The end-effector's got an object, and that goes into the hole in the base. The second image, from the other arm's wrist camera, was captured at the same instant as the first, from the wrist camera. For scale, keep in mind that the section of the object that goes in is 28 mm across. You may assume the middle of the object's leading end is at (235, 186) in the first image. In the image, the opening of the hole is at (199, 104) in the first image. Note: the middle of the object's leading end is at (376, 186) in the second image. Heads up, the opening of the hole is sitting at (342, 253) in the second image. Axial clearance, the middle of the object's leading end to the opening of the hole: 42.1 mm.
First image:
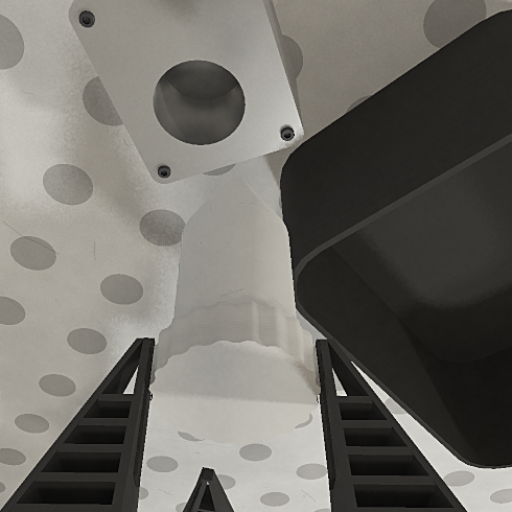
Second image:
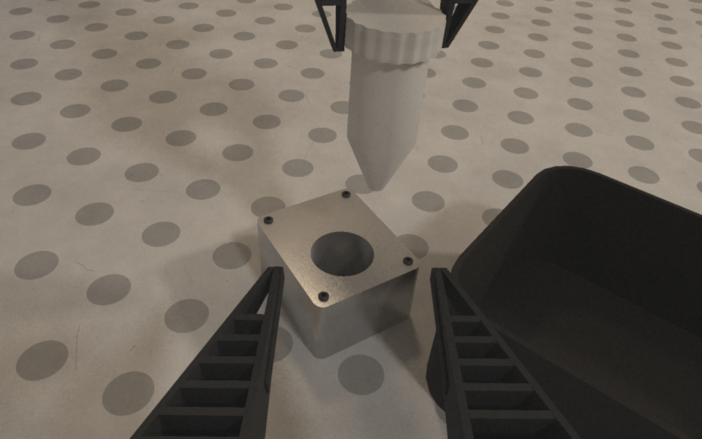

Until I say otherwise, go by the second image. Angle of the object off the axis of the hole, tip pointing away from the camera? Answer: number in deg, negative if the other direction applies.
0
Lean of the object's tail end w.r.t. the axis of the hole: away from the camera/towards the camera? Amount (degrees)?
0°
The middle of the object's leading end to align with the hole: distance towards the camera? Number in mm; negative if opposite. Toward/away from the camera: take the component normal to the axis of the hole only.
-0.3
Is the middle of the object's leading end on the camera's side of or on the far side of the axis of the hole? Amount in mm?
0.3 mm to the camera's side
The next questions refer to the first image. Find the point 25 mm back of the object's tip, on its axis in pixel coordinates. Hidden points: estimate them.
(235, 242)
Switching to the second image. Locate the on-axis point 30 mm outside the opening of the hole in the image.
(345, 205)
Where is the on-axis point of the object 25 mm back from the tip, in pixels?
(381, 136)
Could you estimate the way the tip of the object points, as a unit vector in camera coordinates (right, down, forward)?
[-0.06, 0.75, 0.65]
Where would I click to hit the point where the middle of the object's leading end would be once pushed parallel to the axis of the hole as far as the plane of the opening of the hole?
(368, 255)
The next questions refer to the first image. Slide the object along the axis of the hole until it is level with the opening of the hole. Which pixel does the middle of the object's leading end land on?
(235, 114)
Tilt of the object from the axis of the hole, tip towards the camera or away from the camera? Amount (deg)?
0°
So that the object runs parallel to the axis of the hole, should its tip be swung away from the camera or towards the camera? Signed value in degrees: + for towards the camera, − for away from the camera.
0
